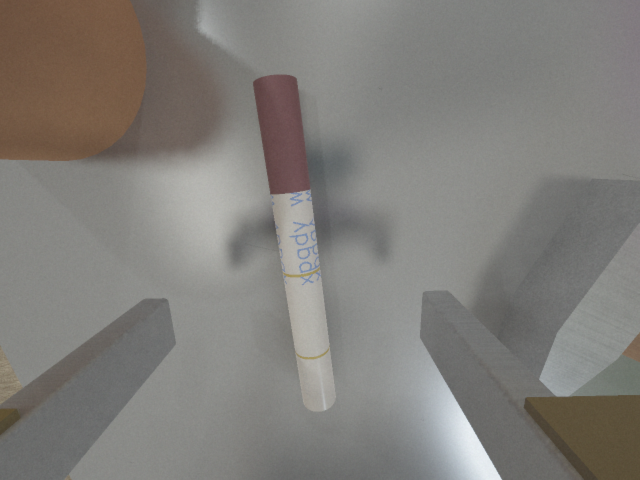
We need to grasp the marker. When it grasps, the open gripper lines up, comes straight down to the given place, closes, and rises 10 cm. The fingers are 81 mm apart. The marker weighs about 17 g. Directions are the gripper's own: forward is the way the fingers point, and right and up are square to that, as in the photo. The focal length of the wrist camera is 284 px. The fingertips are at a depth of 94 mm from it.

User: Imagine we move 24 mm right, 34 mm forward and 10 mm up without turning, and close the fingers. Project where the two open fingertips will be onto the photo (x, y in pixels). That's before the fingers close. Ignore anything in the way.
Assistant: (264, 258) and (450, 253)

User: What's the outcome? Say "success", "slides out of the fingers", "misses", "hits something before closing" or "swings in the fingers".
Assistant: success

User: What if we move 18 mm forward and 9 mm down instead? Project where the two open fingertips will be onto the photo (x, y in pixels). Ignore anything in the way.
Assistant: (200, 316) and (403, 311)

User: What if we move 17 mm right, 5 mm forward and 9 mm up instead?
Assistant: (227, 287) and (465, 280)
